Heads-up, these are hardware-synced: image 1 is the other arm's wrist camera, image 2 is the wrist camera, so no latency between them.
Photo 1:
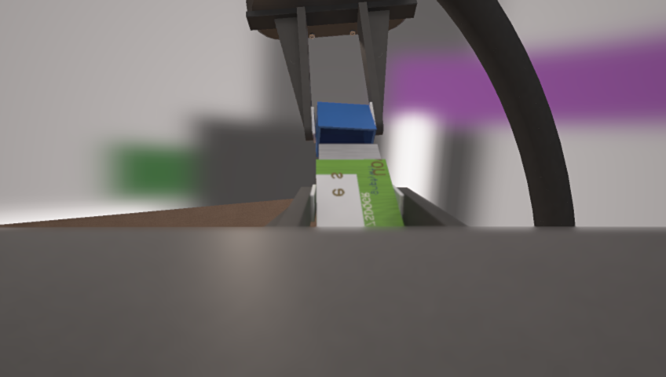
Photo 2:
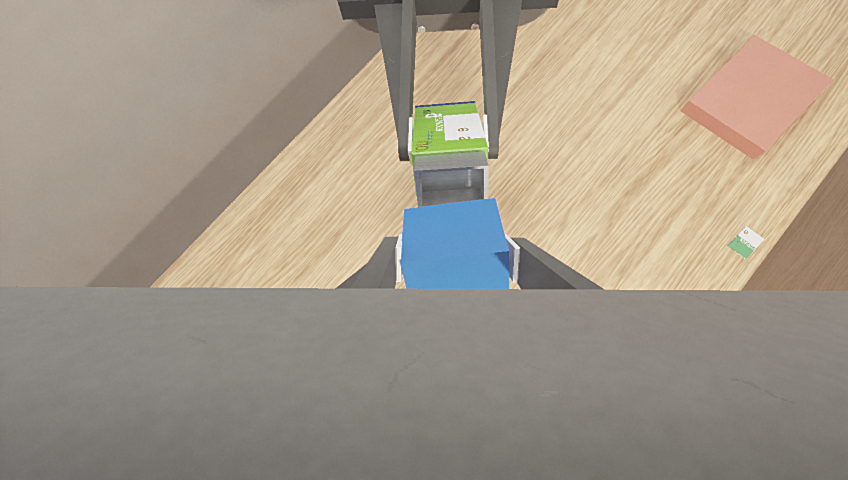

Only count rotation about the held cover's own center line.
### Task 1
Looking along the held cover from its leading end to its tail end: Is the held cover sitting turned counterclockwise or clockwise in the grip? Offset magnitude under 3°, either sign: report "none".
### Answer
Clockwise

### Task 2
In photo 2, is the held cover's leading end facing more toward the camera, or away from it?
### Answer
Away
